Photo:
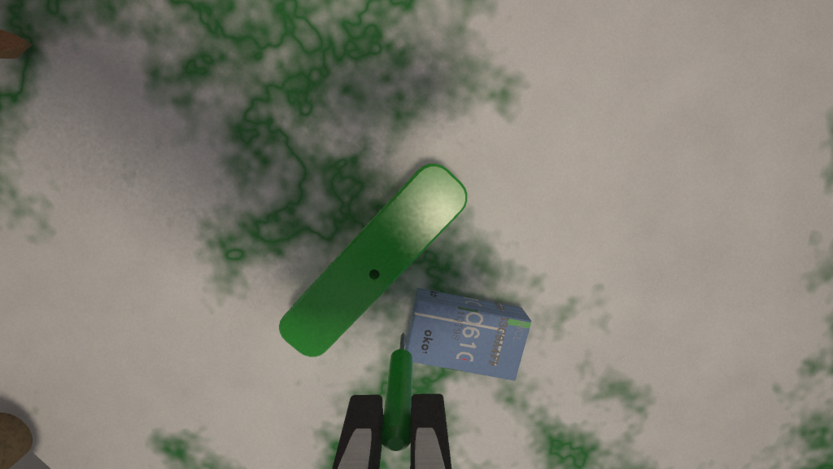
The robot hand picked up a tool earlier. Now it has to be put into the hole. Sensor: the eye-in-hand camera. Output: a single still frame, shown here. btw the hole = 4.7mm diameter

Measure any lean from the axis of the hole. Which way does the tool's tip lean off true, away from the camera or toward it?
Toward

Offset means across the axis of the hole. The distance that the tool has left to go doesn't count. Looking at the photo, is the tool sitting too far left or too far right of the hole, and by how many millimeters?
Too far right, 17.6 mm

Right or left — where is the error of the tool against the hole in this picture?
Right

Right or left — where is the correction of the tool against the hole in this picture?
Left

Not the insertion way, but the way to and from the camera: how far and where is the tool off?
20.8 mm too far from the camera

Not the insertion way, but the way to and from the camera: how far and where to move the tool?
20.8 mm closer to the camera

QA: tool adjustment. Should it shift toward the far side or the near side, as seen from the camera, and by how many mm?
Near side, 20.8 mm
